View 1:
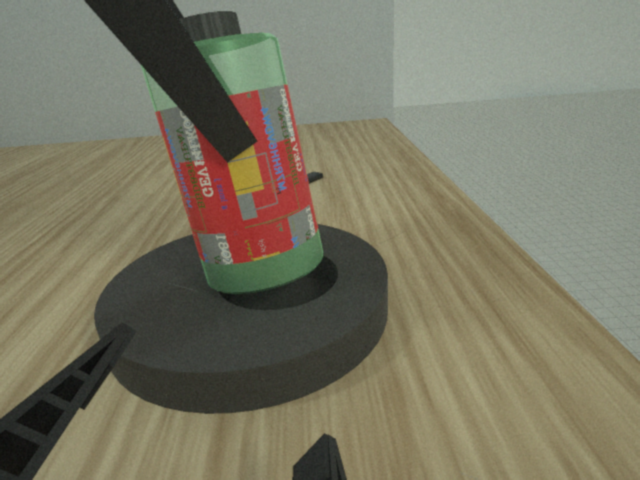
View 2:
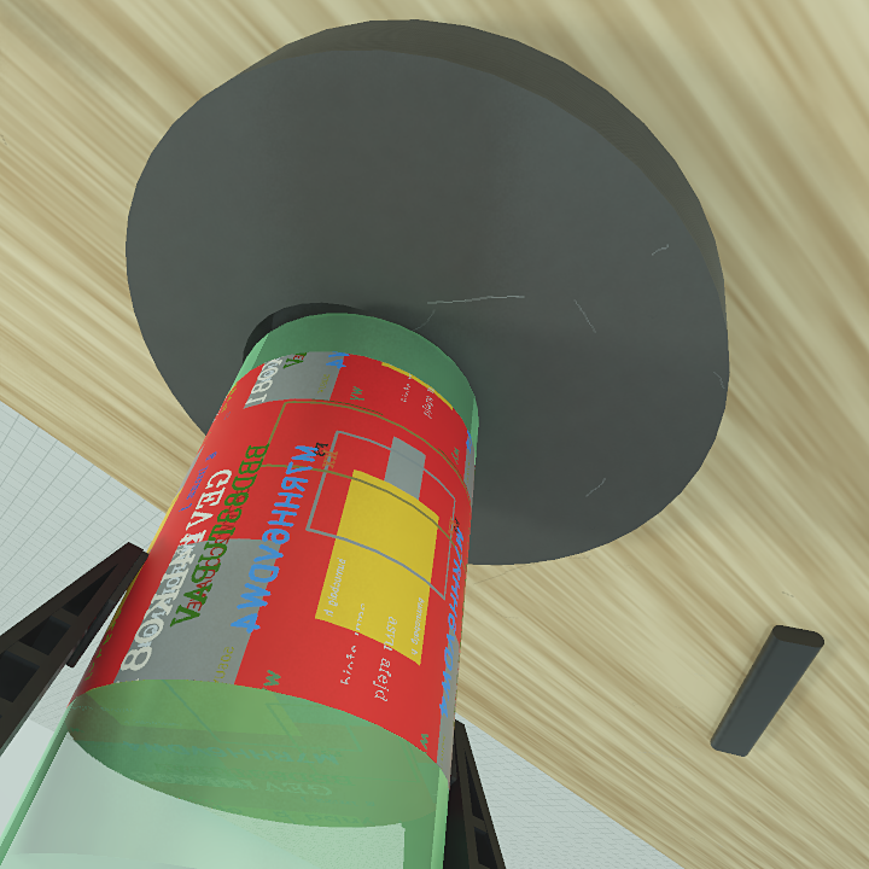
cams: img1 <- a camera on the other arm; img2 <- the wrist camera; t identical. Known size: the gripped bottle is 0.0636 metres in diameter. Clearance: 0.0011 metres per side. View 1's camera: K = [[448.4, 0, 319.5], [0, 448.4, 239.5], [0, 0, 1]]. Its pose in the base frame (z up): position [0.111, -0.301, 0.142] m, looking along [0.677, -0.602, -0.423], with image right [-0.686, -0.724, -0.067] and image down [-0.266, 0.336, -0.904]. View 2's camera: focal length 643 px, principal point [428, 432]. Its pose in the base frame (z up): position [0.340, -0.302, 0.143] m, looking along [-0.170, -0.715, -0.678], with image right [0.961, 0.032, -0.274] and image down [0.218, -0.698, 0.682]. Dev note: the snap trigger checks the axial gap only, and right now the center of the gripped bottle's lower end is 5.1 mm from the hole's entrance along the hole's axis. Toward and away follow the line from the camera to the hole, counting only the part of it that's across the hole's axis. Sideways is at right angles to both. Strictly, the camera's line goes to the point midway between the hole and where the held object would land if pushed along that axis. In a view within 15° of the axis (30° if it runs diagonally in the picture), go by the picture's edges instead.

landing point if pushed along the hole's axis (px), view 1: [267, 276]
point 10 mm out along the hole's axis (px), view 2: [338, 429]
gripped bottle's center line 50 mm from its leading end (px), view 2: [315, 567]
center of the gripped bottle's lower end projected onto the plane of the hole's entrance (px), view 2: [366, 397]
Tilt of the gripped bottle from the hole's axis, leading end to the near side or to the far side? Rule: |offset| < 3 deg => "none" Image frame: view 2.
far side
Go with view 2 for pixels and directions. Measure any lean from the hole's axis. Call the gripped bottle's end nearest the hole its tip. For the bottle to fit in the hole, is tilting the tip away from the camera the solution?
No
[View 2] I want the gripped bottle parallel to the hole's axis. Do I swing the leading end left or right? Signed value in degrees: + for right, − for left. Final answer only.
+8.3
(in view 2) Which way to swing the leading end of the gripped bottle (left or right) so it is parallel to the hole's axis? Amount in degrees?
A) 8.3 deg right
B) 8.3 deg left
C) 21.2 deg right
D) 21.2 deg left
A
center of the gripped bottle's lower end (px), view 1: [266, 268]
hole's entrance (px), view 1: [278, 276]
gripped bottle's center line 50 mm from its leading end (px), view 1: [243, 178]
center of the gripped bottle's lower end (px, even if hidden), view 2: [359, 410]
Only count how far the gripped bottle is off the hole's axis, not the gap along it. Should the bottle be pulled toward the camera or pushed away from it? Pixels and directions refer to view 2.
pushed
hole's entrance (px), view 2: [352, 404]
